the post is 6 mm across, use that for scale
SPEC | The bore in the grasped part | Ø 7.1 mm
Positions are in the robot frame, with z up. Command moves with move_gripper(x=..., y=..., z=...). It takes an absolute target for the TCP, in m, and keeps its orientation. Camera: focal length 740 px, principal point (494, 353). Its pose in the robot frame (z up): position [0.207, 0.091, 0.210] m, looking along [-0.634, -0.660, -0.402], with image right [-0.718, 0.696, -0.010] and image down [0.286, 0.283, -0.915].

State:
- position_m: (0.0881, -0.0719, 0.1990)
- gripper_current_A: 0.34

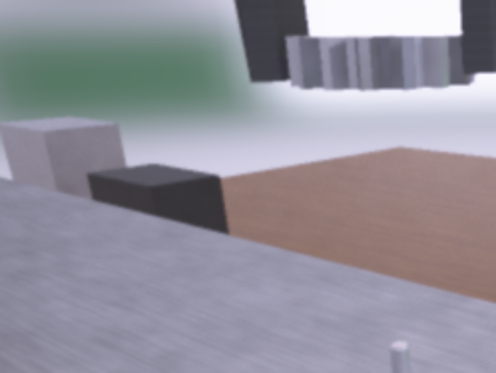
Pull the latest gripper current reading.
0.34 A

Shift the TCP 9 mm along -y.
move_gripper(x=0.0881, y=-0.0809, z=0.1990)
